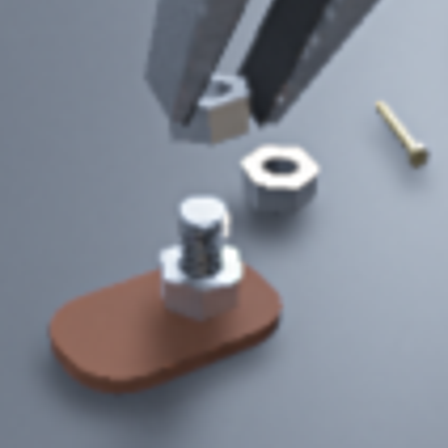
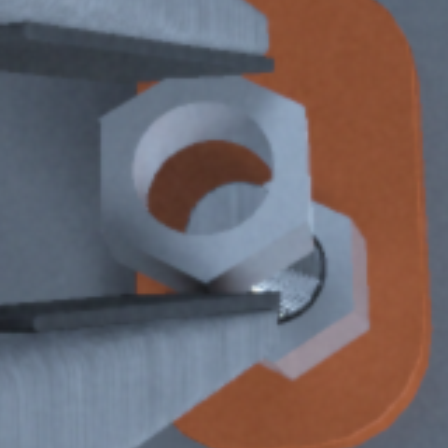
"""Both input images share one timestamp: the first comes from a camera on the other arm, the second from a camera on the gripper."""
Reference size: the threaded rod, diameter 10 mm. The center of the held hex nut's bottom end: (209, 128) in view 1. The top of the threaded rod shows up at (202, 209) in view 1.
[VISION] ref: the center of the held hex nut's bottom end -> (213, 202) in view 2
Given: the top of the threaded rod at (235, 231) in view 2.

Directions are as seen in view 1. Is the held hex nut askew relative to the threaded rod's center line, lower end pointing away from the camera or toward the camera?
toward

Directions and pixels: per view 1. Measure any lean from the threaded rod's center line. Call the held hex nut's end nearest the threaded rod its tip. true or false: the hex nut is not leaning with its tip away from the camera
true

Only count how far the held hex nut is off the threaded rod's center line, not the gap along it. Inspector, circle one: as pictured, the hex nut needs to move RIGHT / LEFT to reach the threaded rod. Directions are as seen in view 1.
Left

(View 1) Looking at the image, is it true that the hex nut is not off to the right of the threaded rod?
No

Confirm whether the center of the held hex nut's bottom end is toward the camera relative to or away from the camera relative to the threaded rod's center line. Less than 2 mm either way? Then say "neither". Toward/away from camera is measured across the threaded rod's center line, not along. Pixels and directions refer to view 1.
away

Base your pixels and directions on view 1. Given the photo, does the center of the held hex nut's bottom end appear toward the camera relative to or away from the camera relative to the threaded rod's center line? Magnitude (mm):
away, 3.6 mm

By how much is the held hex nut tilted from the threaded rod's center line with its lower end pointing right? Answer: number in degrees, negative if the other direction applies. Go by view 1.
6

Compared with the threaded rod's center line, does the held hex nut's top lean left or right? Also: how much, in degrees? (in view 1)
left, 6 degrees
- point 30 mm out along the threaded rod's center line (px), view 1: (206, 83)
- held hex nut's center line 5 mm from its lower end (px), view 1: (207, 106)
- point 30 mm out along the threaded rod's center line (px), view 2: (138, 124)
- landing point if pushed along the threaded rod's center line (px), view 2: (263, 258)
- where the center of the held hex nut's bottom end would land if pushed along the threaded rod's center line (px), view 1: (207, 200)

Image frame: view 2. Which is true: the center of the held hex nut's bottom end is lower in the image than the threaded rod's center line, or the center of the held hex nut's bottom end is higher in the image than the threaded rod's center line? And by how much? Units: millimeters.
lower, 2.7 mm

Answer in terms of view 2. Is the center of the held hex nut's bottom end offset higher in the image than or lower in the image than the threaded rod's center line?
lower

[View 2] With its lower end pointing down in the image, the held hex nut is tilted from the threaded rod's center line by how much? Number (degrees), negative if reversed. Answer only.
1
